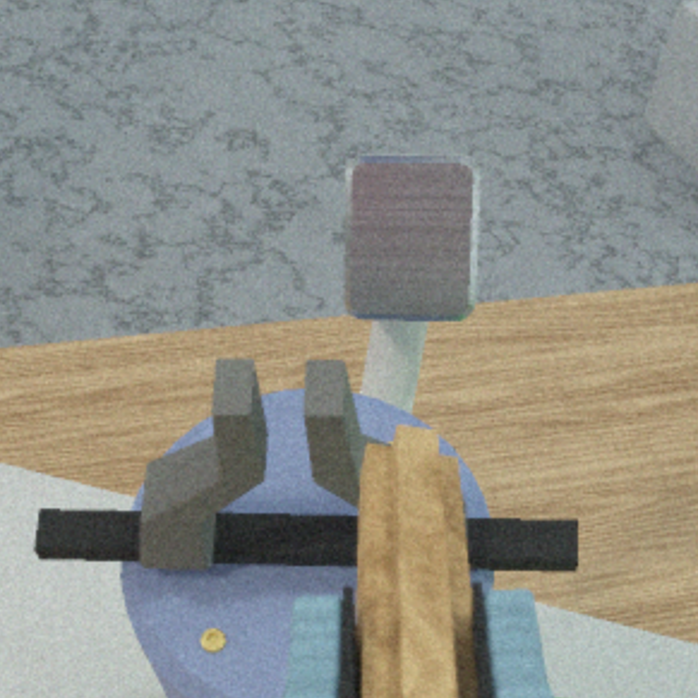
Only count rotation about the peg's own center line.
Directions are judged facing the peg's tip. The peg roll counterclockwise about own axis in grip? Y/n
yes
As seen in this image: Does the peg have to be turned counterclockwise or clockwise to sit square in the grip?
counterclockwise
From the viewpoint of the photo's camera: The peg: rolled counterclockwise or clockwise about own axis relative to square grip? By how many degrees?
clockwise, 13 degrees
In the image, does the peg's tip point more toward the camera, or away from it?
away
